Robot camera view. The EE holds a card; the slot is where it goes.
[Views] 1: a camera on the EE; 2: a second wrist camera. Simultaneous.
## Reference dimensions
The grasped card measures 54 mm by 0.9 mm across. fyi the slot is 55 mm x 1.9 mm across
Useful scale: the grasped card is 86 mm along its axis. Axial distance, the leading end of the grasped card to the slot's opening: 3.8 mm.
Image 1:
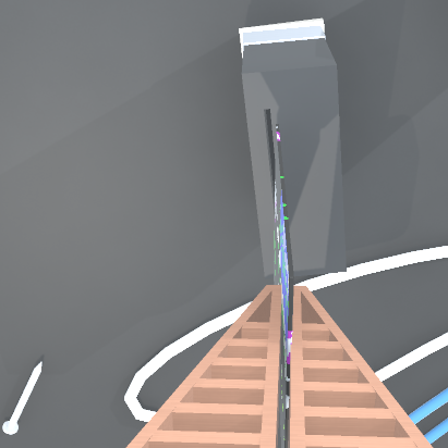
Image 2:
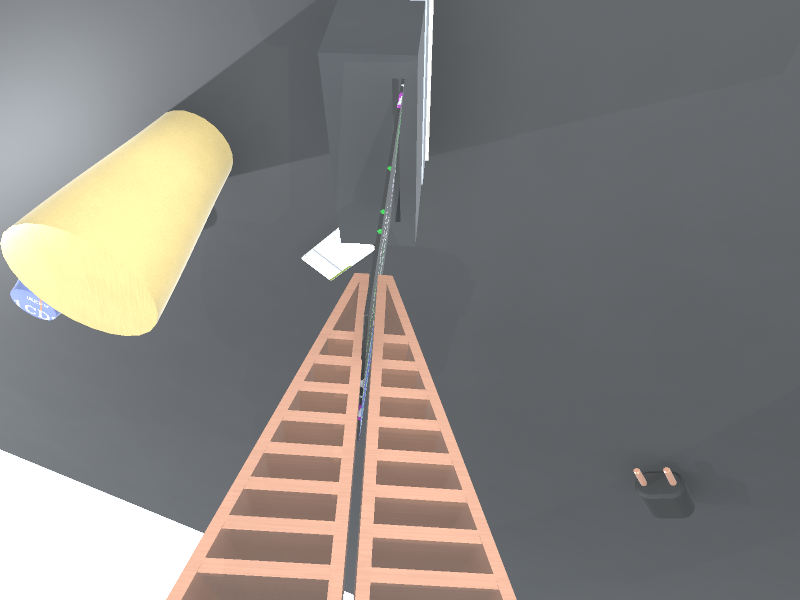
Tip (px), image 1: [275, 202]
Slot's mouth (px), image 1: [274, 189]
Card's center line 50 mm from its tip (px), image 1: [281, 290]
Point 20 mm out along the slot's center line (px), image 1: [276, 218]
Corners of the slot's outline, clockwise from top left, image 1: [264, 110], [270, 110], [284, 259], [278, 259]
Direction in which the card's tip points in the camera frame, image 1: [-0.03, -0.40, 0.92]
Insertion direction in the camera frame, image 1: [-0.03, -0.42, 0.91]
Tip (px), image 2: [395, 157]
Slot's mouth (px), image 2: [396, 158]
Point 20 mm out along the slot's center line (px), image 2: [390, 196]
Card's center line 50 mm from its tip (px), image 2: [378, 271]
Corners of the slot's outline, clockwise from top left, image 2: [391, 79], [398, 80], [400, 221], [395, 221]
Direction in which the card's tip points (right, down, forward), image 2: [0.09, -0.77, 0.63]
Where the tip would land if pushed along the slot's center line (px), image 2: [396, 150]
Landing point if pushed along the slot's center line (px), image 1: [275, 197]
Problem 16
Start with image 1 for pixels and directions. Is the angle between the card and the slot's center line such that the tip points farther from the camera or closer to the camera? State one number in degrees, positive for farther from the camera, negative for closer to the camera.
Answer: 1.2
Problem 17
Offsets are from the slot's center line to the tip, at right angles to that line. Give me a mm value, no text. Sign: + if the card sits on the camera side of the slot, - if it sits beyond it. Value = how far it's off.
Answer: -3
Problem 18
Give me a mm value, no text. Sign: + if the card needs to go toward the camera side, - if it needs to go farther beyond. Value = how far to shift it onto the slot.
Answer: 3
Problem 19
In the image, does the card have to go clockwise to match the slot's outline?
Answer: No.
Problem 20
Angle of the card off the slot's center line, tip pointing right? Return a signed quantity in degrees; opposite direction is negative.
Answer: 0.0
